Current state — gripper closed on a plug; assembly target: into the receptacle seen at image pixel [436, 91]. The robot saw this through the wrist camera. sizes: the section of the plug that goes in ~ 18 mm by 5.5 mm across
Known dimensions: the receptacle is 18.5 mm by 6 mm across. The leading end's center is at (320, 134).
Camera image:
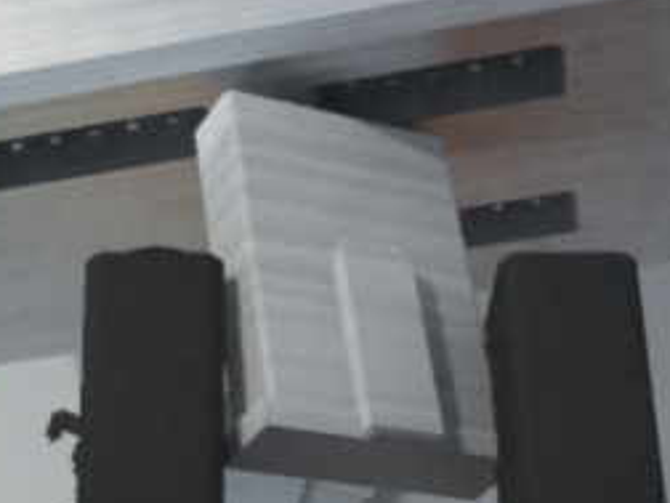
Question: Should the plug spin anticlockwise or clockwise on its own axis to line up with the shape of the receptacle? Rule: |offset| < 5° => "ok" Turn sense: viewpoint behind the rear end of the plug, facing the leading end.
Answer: anticlockwise

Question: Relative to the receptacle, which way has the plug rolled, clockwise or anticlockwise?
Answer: clockwise

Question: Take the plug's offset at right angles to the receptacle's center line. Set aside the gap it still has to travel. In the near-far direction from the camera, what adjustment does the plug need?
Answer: Move it nearer the camera.

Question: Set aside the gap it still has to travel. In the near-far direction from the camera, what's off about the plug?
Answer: It's too far from the camera.

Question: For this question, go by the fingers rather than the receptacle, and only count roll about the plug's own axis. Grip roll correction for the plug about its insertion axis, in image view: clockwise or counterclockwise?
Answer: counterclockwise

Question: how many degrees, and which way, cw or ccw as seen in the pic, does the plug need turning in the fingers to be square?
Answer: 27° ccw

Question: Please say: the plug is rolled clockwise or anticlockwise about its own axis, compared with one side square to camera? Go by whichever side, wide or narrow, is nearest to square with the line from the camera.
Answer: clockwise

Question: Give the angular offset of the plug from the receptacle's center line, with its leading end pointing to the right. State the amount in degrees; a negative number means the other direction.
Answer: -4

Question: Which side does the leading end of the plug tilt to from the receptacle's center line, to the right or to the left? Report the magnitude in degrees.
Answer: left, 4°
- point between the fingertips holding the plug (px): (357, 289)
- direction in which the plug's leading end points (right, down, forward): [-0.11, -0.87, 0.48]
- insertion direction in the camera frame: [-0.04, -0.88, 0.48]
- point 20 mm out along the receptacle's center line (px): (465, 331)
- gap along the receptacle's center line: 2 mm
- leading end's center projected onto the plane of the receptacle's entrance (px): (318, 115)
